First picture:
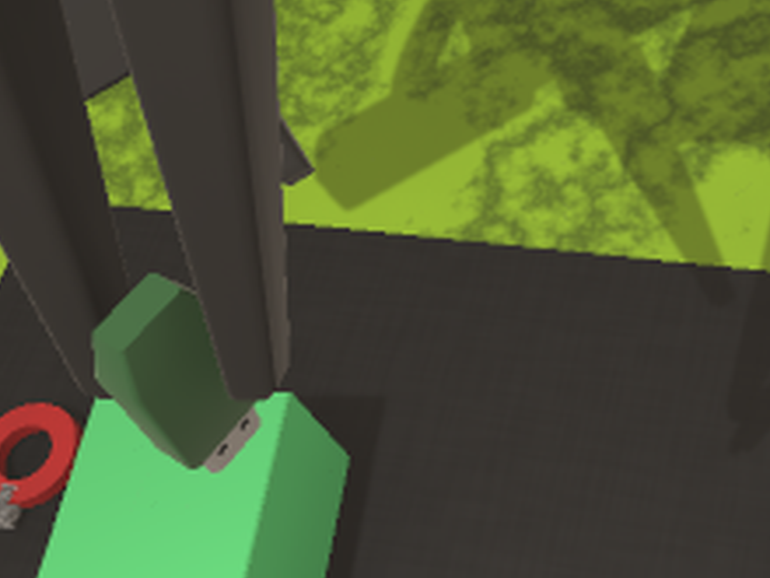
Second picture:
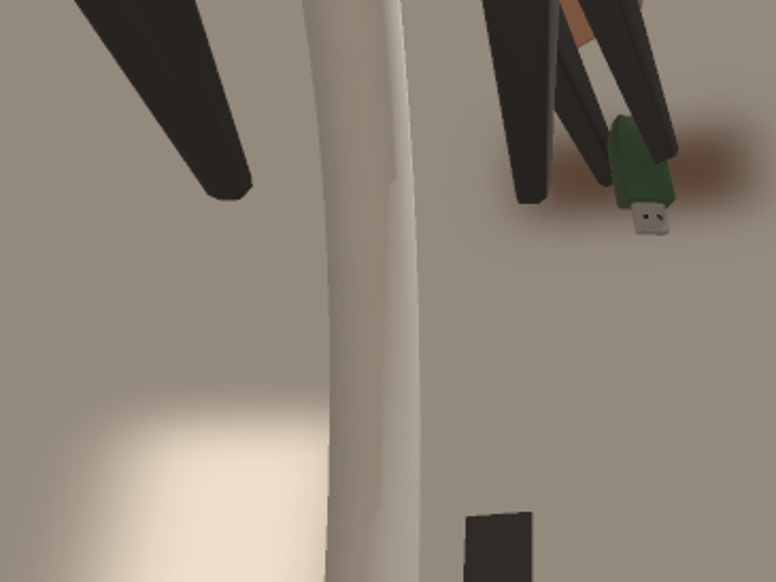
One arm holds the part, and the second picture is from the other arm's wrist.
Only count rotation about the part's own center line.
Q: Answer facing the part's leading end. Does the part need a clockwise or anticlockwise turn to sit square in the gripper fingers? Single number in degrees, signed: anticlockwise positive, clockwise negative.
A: -30
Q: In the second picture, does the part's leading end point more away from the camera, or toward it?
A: Toward
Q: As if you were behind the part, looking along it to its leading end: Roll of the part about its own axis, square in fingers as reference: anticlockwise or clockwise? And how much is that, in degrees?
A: Clockwise, 30°
